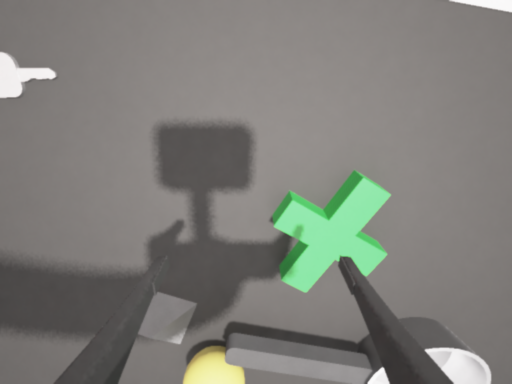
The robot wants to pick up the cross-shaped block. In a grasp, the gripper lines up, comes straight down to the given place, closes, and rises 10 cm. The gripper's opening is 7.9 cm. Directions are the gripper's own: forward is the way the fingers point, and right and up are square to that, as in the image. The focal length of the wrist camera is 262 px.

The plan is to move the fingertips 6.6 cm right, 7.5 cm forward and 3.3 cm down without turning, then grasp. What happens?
It's held firmly, and lifts cleanly.
